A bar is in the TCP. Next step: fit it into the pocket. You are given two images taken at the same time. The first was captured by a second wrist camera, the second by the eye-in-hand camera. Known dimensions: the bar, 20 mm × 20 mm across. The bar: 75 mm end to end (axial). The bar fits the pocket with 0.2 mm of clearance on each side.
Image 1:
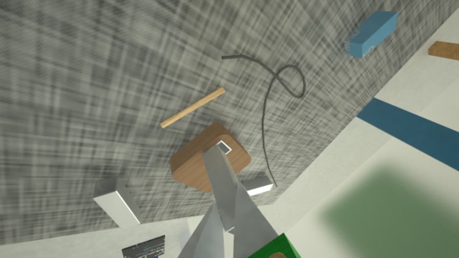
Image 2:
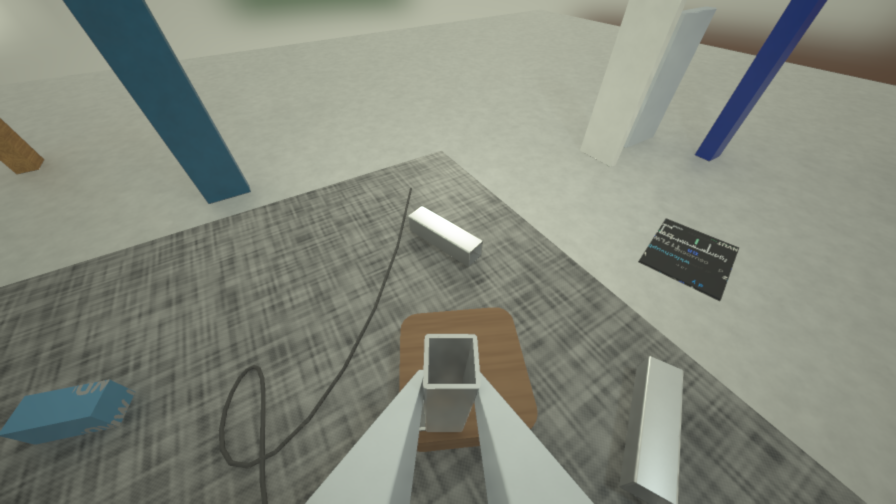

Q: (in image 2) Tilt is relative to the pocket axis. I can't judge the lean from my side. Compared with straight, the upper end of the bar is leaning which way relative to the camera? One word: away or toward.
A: toward

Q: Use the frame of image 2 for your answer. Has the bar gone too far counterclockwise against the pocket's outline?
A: No

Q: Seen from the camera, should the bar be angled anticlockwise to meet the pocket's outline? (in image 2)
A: Yes

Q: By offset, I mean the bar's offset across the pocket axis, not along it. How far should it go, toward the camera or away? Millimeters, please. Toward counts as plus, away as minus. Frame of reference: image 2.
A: -4.5 mm

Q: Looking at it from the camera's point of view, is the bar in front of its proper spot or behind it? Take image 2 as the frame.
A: front

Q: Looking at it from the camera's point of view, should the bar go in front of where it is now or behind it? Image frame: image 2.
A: behind

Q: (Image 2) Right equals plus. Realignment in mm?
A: -5.0 mm

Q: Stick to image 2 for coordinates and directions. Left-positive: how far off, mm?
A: -5.0 mm

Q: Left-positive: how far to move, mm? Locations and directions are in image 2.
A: 5.0 mm

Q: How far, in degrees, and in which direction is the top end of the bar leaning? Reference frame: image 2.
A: 3° to the right

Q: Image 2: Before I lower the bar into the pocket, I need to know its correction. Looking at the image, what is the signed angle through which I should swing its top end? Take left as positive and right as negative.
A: 3°
